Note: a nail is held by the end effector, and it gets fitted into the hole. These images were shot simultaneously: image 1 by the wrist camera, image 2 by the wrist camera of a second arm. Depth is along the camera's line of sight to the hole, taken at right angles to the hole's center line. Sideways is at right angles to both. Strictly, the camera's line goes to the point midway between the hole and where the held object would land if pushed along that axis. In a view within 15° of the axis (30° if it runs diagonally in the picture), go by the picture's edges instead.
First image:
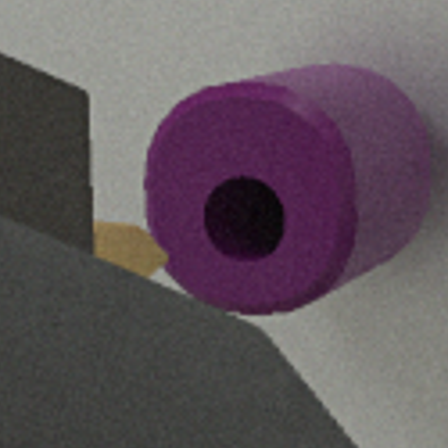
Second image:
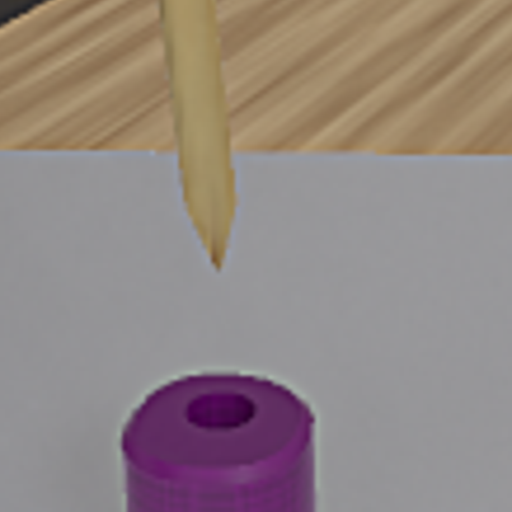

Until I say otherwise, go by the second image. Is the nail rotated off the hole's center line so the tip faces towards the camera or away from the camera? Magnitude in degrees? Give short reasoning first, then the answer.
Tip at (218, 266)
30 mm back along its center line: (190, 37)
If it were straight, that would be at (203, 15)
The difference has a component of 17.3 px towards the camera
At about 3.44 px/mm, that's 17.3 / 3.44 = 5.0 mm
Its back end leans asin(5.0 / 30) = 10° that way, so its tip points away from the camera
Final answer: away, 10 degrees

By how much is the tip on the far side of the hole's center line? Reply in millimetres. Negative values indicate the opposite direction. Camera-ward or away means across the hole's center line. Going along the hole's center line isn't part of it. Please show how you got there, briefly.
The second image: tip at (218, 266), hole at (220, 410)
The first image: tip at (164, 257), hole at (244, 219)
Let g be the gap along the axis, d the offset away from the second image's camera, and s the offset to the right in the second image
s ≈ 0.8 mm
In the second image it looks 16.8 mm out along the axis: 0.85 g + 0.53 d = 16.8
In the first image it looks 0.6 mm across the axis (down is positive): 1.0 d - 0.09 s = 0.6
Solving: g = 19.3 mm, d = 0.7 mm
Final answer: +0.7

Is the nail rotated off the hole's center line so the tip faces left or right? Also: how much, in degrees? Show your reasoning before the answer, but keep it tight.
Tip at (218, 266)
30 mm back along its center line: (190, 37)
If it were straight, that would be at (203, 15)
The difference has a component of 13.6 px left
At about 9.47 px/mm, that's 13.6 / 9.47 = 1.4 mm
Its back end leans asin(1.4 / 30) = 3° that way, so its tip points right
Final answer: right, 3 degrees
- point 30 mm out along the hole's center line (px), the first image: (123, 267)
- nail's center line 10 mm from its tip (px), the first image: (120, 256)
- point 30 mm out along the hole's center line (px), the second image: (206, 186)
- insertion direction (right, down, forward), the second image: [-0.01, 0.79, 0.62]
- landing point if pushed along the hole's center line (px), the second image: (227, 407)
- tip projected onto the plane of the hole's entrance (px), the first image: (238, 227)
